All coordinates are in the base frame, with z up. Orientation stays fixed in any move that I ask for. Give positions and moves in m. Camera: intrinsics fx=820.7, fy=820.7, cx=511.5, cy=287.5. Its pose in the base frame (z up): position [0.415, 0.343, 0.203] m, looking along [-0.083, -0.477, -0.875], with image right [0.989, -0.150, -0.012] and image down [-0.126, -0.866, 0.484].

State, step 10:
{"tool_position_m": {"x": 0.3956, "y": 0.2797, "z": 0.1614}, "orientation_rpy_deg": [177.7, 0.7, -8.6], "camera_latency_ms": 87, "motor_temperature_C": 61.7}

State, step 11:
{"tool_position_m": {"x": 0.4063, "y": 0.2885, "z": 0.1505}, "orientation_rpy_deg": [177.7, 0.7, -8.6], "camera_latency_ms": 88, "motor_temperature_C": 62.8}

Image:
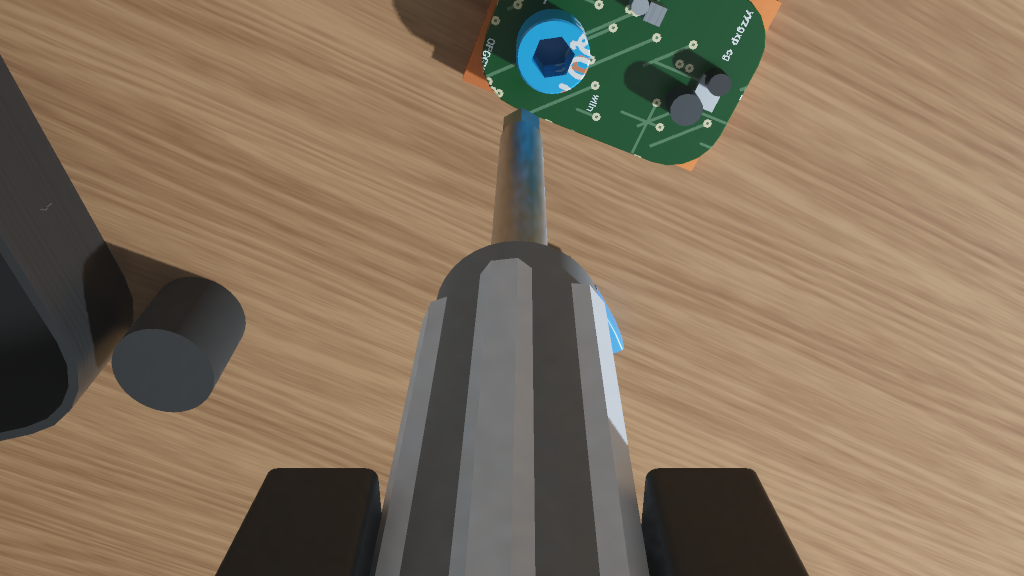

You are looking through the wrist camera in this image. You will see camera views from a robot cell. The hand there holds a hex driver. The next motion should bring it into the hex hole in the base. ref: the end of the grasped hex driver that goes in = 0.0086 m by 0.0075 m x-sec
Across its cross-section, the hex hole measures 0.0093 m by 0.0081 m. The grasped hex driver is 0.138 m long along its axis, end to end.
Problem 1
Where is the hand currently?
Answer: {"x": 0.4063, "y": 0.2885, "z": 0.1505}
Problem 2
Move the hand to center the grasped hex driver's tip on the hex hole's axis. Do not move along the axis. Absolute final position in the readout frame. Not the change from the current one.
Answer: {"x": 0.4148, "y": 0.3006, "z": 0.1505}
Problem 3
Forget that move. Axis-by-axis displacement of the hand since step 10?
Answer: {"x": 0.0107, "y": 0.0088, "z": -0.0109}
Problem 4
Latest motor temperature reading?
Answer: 62.8 C
